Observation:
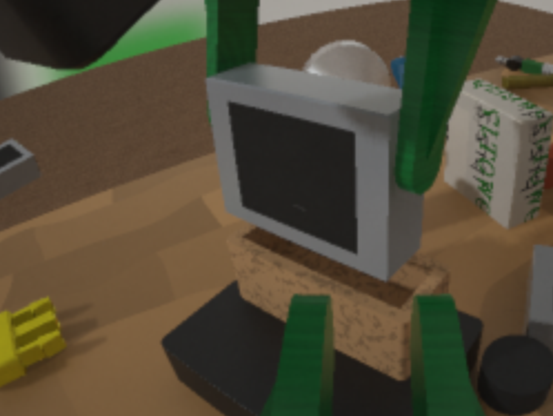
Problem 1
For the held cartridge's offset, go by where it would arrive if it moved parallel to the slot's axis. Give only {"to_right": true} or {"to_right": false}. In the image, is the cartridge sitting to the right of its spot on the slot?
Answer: {"to_right": false}
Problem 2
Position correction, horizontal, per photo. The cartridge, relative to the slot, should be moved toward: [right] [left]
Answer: Right
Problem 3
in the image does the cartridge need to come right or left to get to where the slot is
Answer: right
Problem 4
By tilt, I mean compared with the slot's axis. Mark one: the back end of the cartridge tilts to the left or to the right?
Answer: right
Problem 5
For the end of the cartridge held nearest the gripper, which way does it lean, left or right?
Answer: right
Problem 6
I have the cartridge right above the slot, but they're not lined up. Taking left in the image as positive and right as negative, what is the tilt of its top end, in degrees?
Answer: -2°
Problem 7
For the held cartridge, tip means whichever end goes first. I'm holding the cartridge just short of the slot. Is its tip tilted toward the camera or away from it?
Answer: Toward the camera.
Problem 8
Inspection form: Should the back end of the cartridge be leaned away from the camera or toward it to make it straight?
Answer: The back end should be leaned 2° toward the camera.
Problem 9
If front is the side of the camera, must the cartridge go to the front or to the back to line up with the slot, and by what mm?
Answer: To the back, 3.2 mm.
